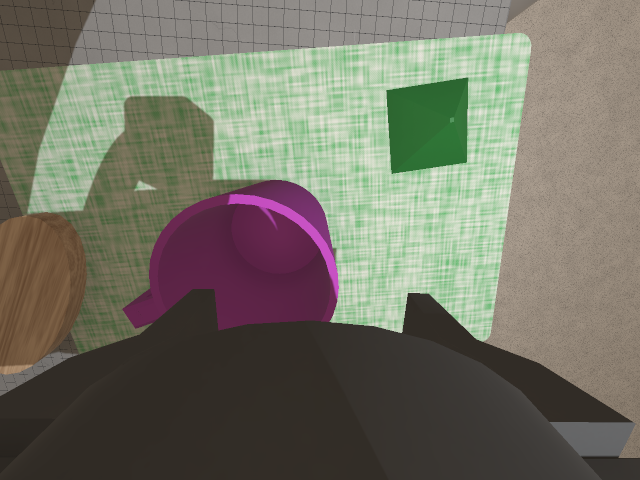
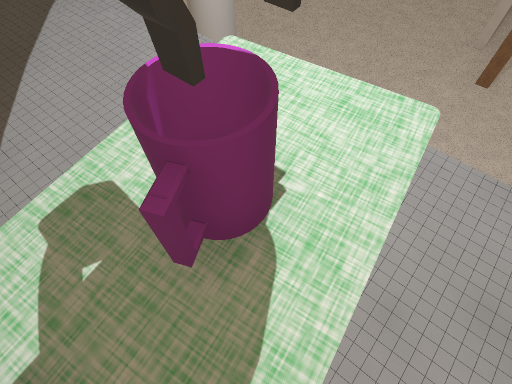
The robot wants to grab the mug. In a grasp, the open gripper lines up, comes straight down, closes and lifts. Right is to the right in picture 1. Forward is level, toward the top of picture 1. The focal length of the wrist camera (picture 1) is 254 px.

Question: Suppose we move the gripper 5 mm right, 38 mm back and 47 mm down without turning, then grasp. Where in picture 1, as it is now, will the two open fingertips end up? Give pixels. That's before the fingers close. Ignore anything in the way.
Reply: (263, 325) and (380, 327)

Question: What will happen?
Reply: A finger hits the mug on the way in.

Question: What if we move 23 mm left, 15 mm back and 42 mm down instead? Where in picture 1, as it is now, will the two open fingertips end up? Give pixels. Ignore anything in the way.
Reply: (205, 294) and (333, 297)

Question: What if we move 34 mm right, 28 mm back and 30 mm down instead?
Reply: (312, 327) and (444, 329)

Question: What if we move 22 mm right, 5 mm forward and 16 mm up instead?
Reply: (271, 326) and (497, 330)

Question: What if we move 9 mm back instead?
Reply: (219, 335) and (402, 338)
